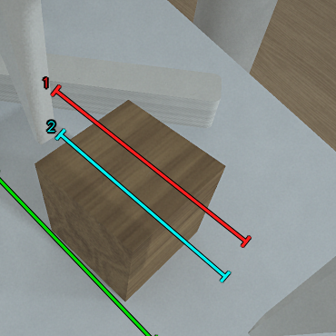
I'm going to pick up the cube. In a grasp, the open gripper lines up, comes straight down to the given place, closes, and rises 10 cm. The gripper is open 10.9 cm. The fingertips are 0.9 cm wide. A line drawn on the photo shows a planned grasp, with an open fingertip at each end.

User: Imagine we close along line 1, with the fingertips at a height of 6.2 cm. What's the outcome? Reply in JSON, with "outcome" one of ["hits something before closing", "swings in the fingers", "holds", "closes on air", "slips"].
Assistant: {"outcome": "closes on air"}
